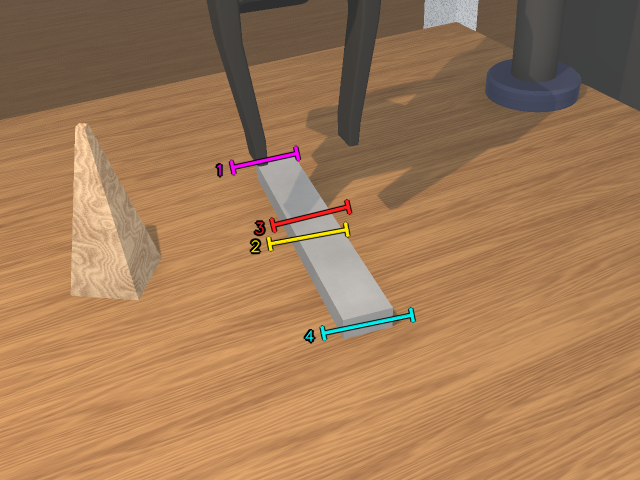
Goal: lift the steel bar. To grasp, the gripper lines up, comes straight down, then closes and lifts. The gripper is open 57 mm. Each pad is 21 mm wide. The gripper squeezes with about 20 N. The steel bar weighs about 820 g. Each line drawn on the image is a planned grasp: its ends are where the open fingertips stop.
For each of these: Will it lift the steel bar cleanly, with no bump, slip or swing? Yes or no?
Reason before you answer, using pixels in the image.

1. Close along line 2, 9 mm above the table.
Open fingertips: (269, 243) and (346, 229)
Way in: clear.
The fingers overlap it by 7 mm from their tips.
Width at the pads: 32 mm
Once gripped, the pads press on it head-on.
Weight: about 820 g
Center of mass: (314, 233), 5 mm horizontally from the middle of where it's gripped
The pads can hold that.
Answer: Yes
